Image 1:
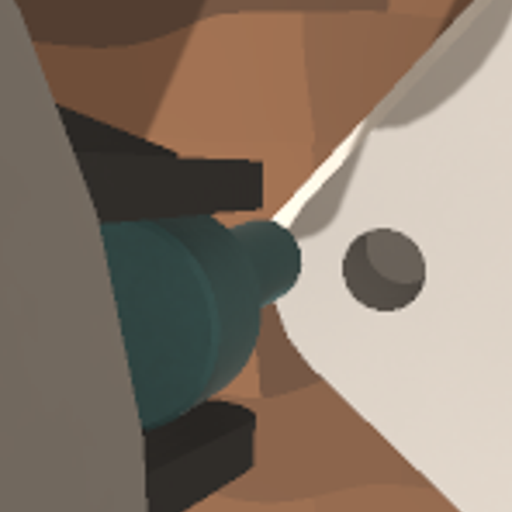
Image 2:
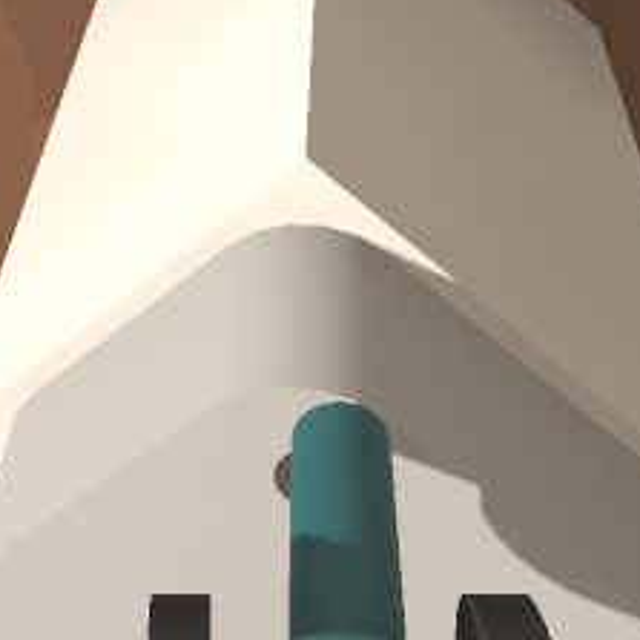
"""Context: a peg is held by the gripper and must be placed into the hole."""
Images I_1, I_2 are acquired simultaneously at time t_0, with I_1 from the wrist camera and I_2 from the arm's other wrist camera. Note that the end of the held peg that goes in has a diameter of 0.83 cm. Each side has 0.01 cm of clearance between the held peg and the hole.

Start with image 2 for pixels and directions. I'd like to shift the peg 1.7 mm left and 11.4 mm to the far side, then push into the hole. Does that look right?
Not yet. Tilt the peg's rear end 7° to the far side, pivoting on its tip. Then make that move, and guide it straight in.
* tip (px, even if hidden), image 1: (265, 258)
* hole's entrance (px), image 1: (384, 270)
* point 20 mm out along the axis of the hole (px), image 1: (347, 314)
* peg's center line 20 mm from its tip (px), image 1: (185, 293)
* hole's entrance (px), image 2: (320, 480)
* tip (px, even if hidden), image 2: (340, 434)
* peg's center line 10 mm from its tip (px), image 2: (344, 540)
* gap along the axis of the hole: 4.0 mm
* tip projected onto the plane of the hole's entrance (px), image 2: (341, 393)
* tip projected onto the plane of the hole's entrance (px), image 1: (274, 251)
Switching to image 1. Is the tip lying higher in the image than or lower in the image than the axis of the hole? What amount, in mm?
higher, 1.4 mm
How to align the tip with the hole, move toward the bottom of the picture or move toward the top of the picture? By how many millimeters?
down, 1.4 mm
